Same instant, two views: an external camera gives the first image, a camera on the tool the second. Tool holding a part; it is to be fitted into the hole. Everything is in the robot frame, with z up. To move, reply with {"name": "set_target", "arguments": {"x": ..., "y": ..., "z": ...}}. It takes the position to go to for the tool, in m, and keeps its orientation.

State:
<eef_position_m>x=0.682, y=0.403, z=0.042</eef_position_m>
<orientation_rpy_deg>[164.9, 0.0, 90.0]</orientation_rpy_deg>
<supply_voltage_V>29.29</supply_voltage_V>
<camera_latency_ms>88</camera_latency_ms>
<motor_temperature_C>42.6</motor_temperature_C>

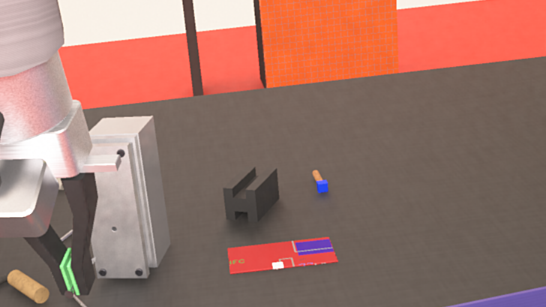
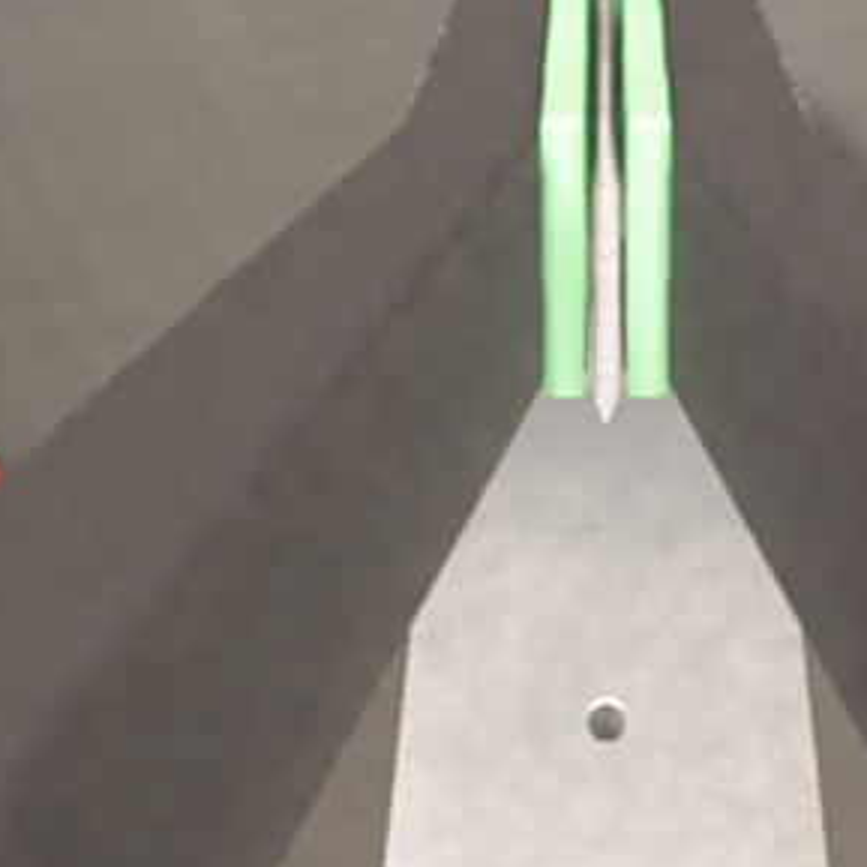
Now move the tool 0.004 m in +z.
{"name": "set_target", "arguments": {"x": 0.682, "y": 0.403, "z": 0.046}}
